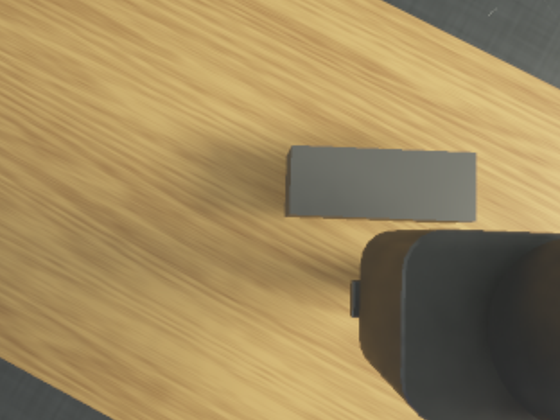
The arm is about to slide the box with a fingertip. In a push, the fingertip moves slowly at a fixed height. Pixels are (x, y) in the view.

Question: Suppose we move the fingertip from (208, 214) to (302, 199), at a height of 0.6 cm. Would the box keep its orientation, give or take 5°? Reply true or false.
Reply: true
